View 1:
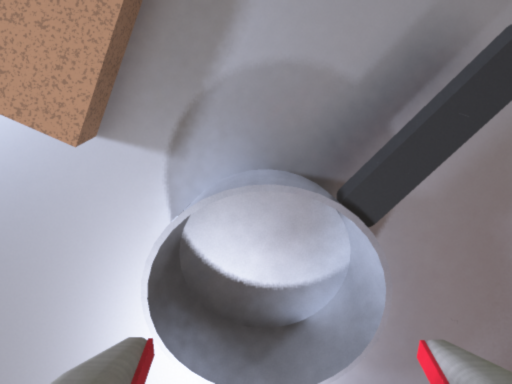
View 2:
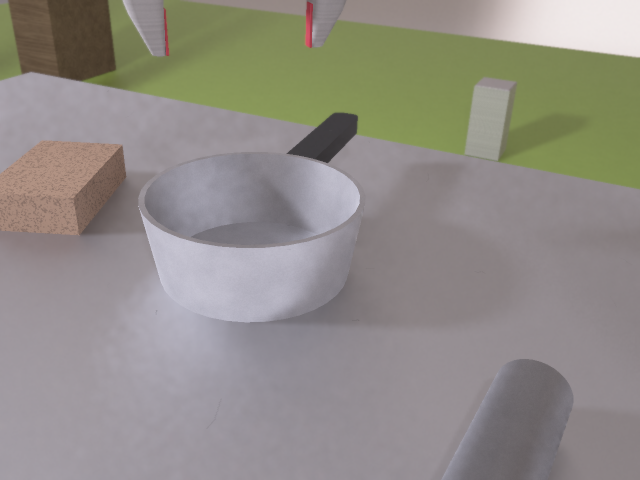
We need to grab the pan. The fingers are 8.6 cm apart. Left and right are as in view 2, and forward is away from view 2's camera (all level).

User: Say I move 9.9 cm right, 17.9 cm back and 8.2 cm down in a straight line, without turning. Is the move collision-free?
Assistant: Yes.
